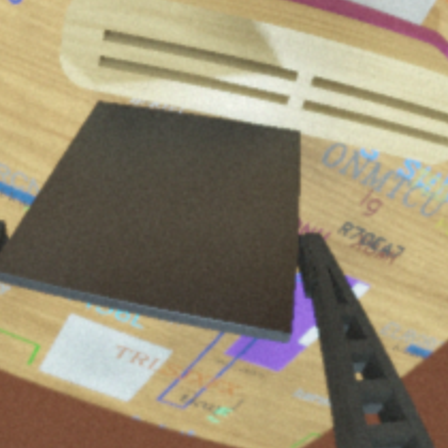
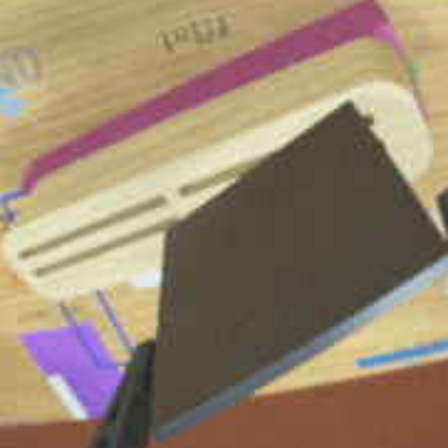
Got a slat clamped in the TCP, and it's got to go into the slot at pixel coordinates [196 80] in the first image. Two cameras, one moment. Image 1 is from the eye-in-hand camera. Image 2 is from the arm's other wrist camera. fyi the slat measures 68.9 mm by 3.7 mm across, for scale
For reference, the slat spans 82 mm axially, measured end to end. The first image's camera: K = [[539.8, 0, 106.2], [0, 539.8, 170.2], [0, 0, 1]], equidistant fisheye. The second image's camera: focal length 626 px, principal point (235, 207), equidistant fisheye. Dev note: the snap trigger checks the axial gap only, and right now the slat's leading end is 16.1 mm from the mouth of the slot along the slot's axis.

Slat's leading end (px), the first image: (197, 118)
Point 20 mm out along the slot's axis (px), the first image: (199, 107)
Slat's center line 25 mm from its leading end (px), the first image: (183, 160)
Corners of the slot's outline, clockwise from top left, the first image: (100, 55), (290, 95), (286, 106), (98, 66)
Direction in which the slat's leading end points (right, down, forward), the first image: [0.30, -0.58, 0.76]
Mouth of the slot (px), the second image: (272, 157)
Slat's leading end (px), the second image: (257, 170)
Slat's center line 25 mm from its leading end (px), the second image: (265, 211)
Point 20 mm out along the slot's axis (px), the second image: (268, 192)
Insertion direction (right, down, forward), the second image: [0.10, -0.59, 0.81]
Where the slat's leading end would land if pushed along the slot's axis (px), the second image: (260, 143)
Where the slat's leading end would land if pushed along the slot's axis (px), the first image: (195, 95)
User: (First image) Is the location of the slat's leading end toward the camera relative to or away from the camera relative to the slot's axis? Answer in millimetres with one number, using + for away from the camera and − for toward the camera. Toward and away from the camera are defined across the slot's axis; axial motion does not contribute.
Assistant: 6
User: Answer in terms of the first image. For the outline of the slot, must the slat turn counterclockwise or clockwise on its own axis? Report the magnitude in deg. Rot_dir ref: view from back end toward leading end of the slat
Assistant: Clockwise, 10°
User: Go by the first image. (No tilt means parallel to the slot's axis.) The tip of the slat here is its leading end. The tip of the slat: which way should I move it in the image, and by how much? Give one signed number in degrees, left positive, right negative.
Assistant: 12°
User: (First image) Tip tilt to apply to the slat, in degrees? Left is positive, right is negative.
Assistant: +12°
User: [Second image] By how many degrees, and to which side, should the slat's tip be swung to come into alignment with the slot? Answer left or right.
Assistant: 8 degrees, right
